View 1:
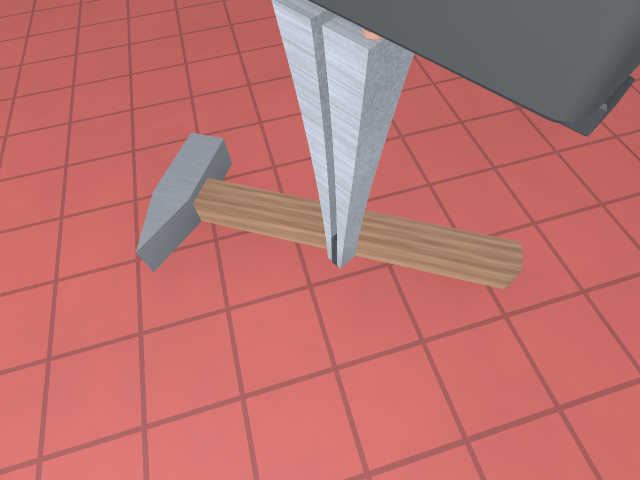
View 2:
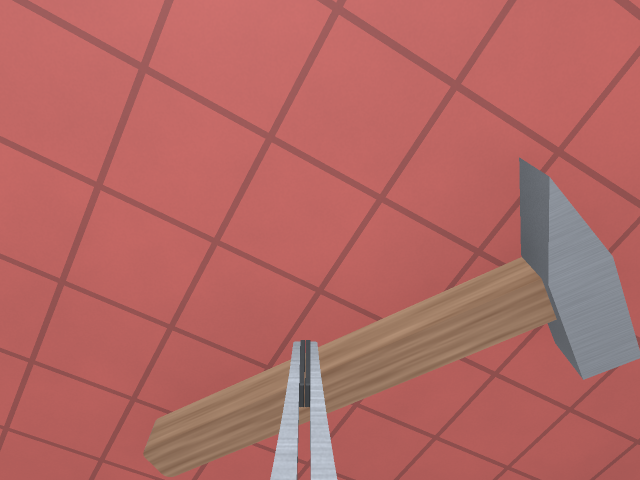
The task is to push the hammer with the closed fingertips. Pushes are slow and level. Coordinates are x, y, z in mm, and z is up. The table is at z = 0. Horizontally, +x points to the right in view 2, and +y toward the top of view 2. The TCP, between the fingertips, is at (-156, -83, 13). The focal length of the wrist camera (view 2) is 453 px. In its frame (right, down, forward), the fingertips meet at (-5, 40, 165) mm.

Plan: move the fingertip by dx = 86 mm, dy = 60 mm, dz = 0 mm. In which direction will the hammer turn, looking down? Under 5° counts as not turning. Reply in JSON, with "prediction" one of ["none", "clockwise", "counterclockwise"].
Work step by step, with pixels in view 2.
The push goes from (305, 350) to (579, 192).
In view 2, it goes mostly right.
The center of mass is at (541, 296). Projected to the push's height, it's at (545, 301).
The push's line passes above the center of mass.
Pushing right, above the center of mass, turns it clockwise.
Answer: {"prediction": "clockwise"}

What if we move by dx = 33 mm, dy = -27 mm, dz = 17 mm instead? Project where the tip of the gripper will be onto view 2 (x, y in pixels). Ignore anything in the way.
(399, 439)
